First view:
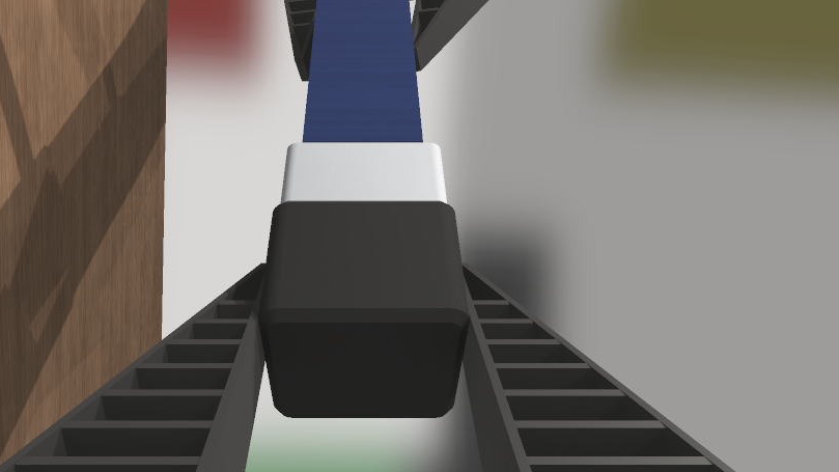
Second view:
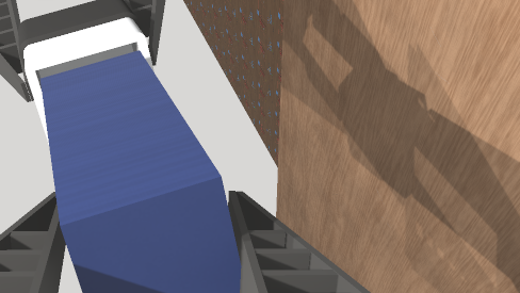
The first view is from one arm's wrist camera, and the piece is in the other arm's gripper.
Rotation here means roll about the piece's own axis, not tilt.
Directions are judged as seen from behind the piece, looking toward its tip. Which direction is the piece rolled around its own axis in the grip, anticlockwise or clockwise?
anticlockwise
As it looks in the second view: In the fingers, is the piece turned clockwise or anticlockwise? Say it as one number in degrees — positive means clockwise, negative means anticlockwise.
-13
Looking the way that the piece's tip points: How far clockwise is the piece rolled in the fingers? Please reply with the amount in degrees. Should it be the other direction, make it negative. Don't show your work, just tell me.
-13
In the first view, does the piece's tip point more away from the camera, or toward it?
toward
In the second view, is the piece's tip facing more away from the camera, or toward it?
away
